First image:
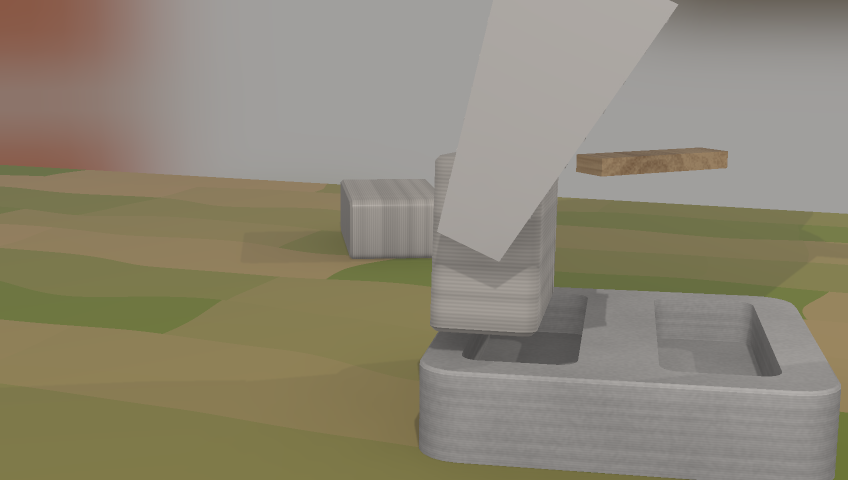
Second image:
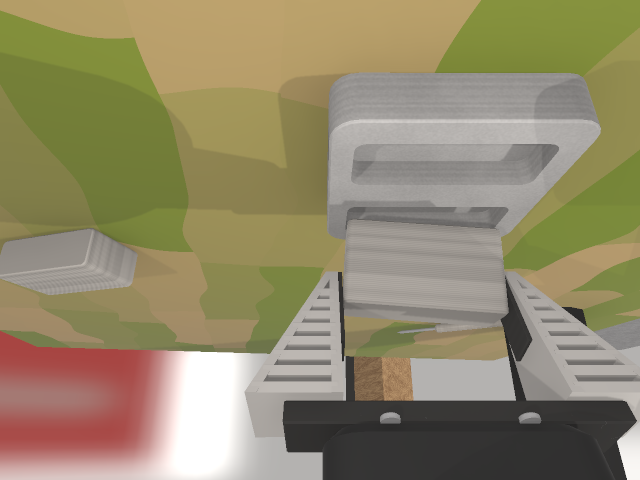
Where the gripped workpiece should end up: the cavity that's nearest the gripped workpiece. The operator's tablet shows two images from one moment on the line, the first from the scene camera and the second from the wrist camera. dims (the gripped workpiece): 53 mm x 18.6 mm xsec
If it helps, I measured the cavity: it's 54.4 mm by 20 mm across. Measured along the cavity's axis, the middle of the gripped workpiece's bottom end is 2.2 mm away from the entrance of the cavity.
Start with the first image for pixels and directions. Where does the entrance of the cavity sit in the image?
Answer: (530, 323)

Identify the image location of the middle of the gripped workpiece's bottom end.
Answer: (497, 310)

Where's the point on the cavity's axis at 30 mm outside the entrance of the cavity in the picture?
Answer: (534, 167)

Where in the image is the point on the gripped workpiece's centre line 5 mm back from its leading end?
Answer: (498, 284)

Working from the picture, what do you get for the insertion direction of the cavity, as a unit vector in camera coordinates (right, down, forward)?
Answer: [-0.01, 0.98, 0.18]

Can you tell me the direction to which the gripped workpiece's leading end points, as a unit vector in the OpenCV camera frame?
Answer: [-0.03, 0.99, 0.10]

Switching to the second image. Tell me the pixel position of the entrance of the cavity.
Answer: (423, 220)

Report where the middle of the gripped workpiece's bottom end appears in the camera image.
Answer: (419, 233)

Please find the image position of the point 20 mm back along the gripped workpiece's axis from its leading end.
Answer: (420, 286)

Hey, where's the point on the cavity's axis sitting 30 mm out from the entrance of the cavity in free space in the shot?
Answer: (432, 303)

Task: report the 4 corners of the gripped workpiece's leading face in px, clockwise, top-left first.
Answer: (350, 218), (499, 228), (482, 248), (347, 238)

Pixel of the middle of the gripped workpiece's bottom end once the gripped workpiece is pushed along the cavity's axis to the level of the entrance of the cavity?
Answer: (418, 228)

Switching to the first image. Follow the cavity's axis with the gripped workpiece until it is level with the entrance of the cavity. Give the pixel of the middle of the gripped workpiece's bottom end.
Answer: (497, 321)

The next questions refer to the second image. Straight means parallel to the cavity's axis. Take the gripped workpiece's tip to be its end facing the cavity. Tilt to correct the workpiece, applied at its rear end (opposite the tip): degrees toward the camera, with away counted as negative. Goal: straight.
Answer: -2°

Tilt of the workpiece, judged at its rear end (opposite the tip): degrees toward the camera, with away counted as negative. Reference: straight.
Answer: 2°

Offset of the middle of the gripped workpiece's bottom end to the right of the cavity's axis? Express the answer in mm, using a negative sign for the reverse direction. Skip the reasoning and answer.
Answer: -1.9

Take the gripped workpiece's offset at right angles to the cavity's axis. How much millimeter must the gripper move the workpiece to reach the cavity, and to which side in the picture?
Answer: 1.9 mm to the right

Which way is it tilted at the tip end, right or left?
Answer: right

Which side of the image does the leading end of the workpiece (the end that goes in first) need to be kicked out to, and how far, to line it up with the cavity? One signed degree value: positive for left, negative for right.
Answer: 4°

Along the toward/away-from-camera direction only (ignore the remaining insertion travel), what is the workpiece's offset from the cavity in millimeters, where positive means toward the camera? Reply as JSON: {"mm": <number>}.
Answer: {"mm": -6.2}

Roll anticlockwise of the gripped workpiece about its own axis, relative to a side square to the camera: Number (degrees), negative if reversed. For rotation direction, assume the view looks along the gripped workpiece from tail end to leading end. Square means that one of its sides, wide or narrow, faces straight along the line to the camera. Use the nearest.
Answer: -12
